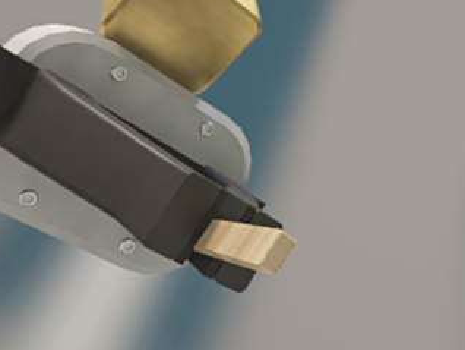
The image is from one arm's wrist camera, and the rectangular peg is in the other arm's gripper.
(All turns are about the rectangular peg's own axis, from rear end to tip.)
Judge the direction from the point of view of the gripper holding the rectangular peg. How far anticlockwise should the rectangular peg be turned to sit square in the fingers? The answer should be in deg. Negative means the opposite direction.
-7

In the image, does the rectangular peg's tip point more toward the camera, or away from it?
Toward

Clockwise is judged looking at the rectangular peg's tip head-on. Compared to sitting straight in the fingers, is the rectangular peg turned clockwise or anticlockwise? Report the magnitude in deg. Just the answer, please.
Clockwise, 7°

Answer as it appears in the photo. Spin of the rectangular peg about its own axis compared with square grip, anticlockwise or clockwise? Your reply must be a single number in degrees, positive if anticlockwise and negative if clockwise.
-7

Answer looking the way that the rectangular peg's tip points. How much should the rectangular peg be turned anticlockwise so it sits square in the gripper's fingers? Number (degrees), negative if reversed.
-7
